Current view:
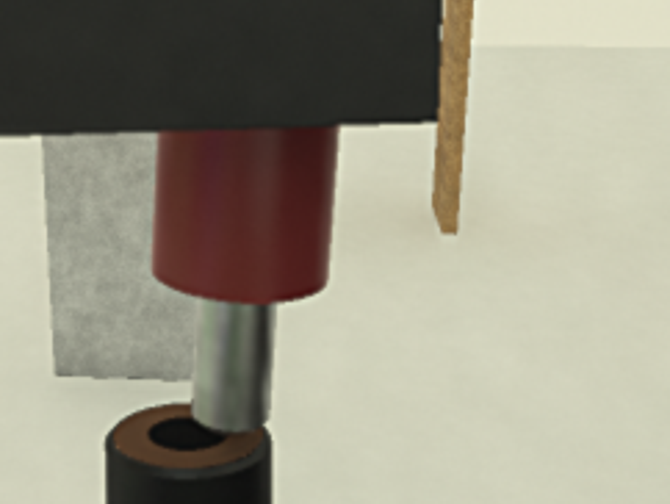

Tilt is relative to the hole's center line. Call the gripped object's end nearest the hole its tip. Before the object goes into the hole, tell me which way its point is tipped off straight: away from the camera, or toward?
Away
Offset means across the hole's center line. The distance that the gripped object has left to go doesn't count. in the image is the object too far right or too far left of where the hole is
too far right
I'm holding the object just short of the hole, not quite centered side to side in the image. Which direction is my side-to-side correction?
Leftward.
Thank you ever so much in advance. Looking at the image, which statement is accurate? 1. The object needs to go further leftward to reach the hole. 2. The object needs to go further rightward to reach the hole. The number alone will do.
1
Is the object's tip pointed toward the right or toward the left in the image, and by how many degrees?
Toward the left, 4°
